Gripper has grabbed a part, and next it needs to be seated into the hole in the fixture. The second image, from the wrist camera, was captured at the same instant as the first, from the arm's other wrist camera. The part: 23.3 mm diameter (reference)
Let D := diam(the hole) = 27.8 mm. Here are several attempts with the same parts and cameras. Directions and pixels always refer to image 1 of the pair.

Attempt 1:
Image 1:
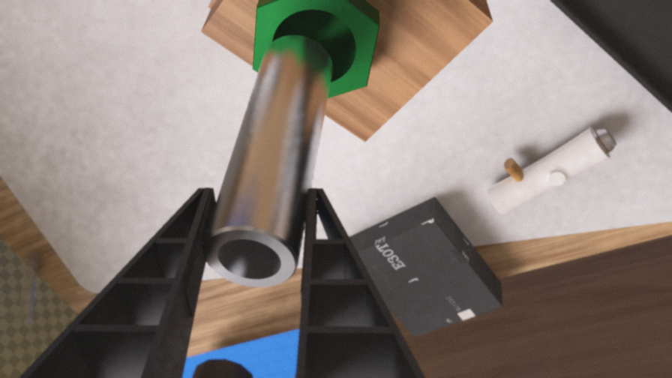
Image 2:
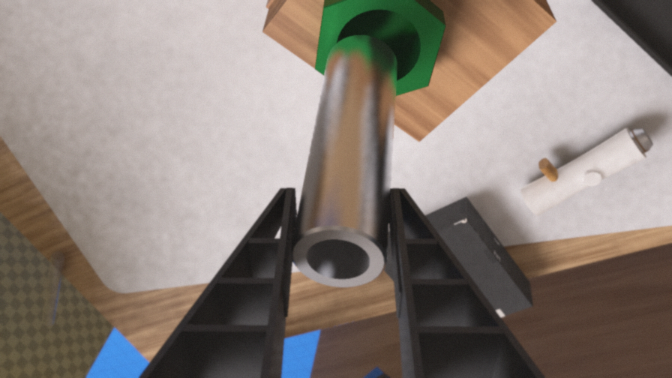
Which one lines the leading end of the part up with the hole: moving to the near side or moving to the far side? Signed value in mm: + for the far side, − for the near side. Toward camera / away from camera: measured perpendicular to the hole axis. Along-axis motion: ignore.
-5.0
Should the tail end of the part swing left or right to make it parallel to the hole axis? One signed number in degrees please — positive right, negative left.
+3
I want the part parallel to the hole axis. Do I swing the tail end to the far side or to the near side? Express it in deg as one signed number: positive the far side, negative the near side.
-4
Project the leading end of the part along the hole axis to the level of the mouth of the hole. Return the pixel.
(298, 59)

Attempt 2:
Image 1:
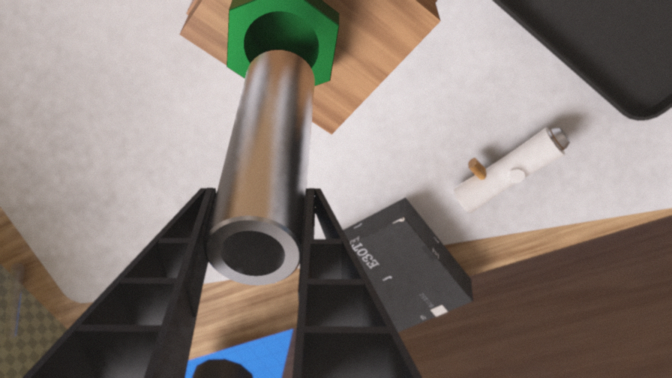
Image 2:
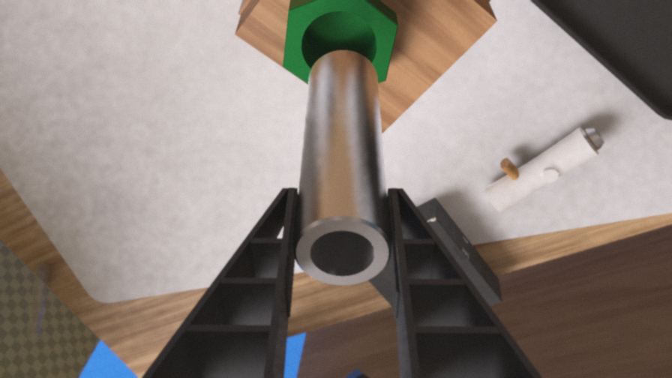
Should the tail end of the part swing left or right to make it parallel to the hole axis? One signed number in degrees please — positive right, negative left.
0
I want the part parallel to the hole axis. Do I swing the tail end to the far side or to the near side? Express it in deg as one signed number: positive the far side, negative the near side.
0
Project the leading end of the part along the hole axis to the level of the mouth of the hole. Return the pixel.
(285, 47)

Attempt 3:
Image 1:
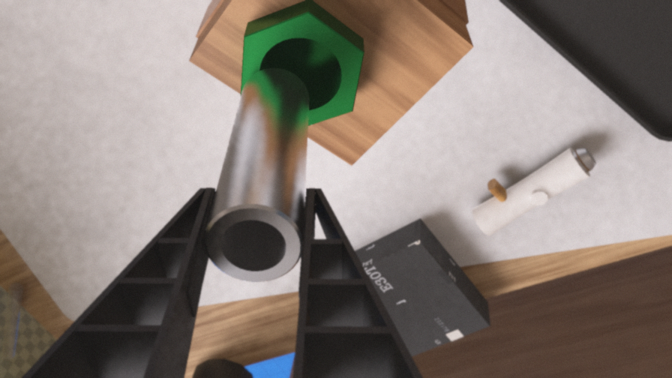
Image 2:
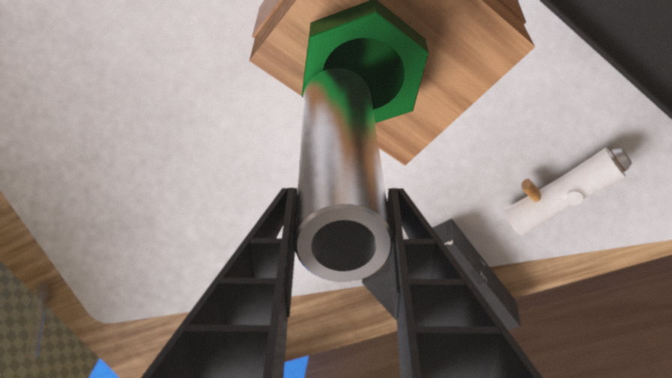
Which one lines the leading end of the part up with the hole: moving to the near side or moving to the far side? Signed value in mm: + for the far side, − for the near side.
-9.7
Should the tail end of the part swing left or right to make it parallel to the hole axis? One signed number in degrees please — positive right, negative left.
-1
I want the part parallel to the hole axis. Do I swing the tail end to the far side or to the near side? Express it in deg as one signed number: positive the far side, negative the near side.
+7
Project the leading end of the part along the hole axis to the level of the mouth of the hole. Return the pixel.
(275, 97)

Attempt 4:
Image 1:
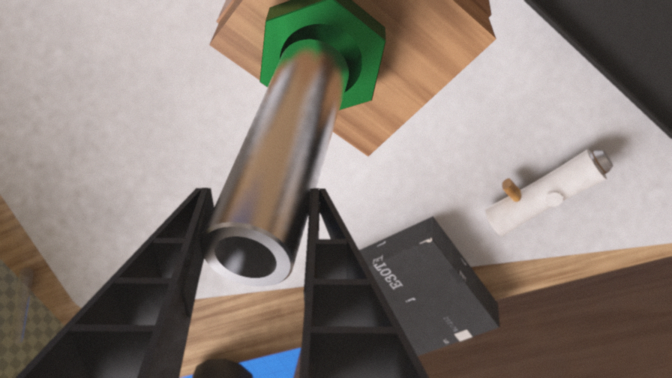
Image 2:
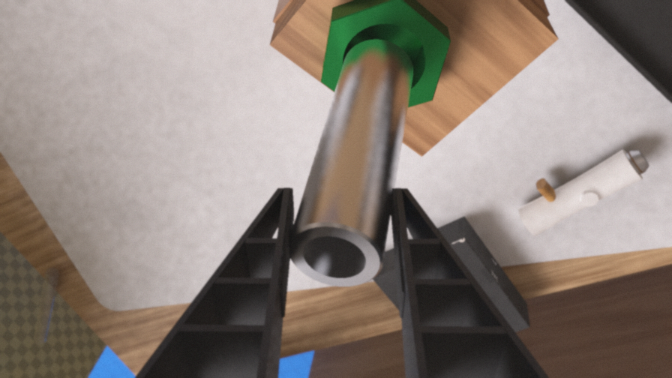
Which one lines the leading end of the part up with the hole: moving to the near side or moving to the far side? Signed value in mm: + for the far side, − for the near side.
-0.9
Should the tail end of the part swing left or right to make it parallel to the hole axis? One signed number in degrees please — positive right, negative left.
+7
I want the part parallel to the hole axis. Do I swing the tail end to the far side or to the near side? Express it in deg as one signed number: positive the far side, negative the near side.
-6
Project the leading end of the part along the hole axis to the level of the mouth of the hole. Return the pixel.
(314, 64)
